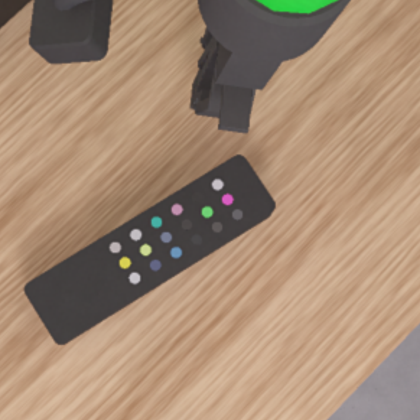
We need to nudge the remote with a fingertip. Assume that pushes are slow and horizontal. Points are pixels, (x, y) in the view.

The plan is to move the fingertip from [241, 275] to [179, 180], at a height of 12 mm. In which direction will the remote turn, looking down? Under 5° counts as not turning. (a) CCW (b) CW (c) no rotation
a
